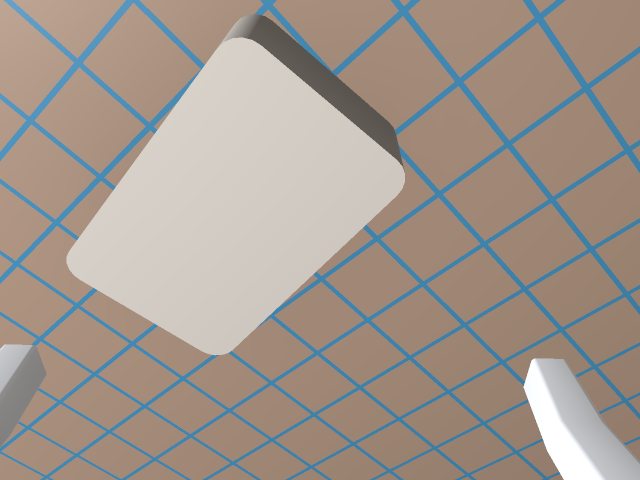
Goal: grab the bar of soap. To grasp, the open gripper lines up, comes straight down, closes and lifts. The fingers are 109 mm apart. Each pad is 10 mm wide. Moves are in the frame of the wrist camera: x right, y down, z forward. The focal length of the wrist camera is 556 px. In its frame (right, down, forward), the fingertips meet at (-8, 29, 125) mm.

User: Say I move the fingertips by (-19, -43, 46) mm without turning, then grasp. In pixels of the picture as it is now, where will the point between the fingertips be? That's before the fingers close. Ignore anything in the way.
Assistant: (230, 193)

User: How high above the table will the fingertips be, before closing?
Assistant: 7 mm

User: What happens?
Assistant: It's held firmly, and lifts cleanly.

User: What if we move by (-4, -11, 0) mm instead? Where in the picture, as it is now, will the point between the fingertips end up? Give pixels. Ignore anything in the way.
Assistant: (265, 316)

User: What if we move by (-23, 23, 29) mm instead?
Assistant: (206, 426)

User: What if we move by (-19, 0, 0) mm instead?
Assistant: (198, 367)

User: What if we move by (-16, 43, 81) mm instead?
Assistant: (255, 433)
